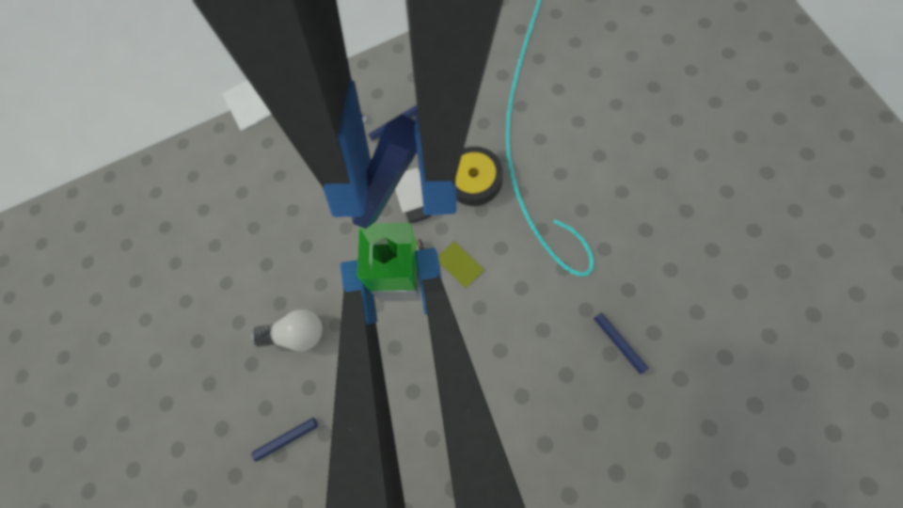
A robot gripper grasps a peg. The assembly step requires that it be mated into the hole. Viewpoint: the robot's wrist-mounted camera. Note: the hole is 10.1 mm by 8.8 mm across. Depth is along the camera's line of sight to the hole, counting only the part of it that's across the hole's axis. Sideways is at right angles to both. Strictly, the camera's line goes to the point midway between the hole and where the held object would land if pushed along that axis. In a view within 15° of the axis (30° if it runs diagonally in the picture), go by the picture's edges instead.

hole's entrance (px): (384, 249)
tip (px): (363, 216)
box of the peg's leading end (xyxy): [350, 203, 376, 228]
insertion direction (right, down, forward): [0.02, 0.28, 0.96]
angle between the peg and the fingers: 30°
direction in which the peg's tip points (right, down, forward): [-0.33, 0.26, 0.91]
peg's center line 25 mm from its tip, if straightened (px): (344, 182)
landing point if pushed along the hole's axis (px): (377, 240)
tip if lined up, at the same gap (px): (372, 226)

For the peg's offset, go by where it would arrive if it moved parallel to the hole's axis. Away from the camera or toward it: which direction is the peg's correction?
Toward the camera.

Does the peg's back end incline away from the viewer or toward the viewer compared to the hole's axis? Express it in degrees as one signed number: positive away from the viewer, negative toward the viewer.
-11

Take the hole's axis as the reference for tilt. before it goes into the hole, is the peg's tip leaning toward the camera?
no

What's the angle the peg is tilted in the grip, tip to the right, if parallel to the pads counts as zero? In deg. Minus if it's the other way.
-21

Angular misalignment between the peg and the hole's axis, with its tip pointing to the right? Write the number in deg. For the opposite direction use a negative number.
-18

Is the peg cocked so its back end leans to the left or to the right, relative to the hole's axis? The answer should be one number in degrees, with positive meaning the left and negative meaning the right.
-18

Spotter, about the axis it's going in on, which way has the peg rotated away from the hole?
Counterclockwise
